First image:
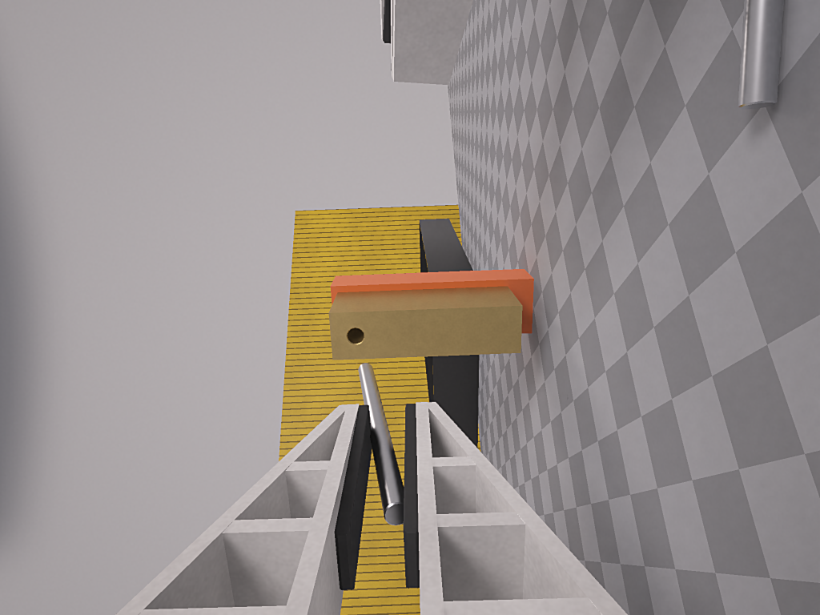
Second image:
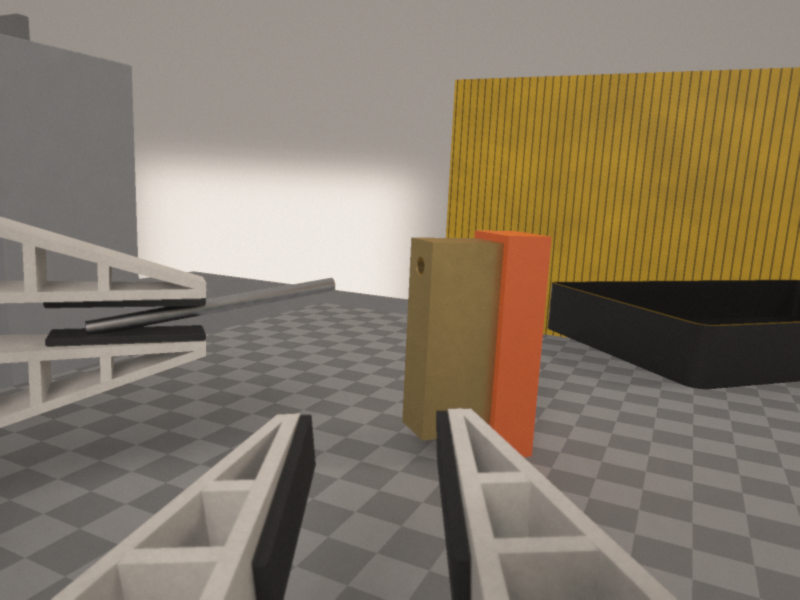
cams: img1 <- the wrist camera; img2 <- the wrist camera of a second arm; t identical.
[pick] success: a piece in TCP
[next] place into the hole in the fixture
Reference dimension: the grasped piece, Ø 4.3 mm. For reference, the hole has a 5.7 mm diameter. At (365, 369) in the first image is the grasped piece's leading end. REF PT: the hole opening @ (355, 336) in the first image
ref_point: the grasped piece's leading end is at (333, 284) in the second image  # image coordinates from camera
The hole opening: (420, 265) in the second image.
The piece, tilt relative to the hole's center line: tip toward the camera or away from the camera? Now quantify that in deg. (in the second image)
away, 3°
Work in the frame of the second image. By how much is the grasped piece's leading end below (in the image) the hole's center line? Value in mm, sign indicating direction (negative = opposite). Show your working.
Tip at (333, 284), hole at (420, 265)
Gap along the axis ≈ 29.3 mm
Pushed straight in, it lands at (419, 282)
Its miss has a component of 16.5 px down in the image
Scale that way ≈ 3.07 px/mm
Offset = 16.5 / 3.07 = 5.4 mm
Final answer: 5.4
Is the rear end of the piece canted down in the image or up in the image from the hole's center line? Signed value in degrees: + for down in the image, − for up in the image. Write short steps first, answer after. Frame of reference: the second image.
Tip at (333, 284)
50 mm back along its center line: (161, 315)
If it were straight, that would be at (158, 287)
The difference has a component of 27.4 px down in the image
At about 3.64 px/mm, that's 27.4 / 3.64 = 7.5 mm
Its rear end leans asin(7.5 / 50) = 9° that way, so its tip points up in the image
Final answer: 9
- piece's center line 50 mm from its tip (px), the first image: (384, 456)
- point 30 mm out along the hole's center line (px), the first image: (346, 372)
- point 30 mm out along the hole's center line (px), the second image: (331, 266)
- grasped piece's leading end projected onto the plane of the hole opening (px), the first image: (371, 334)
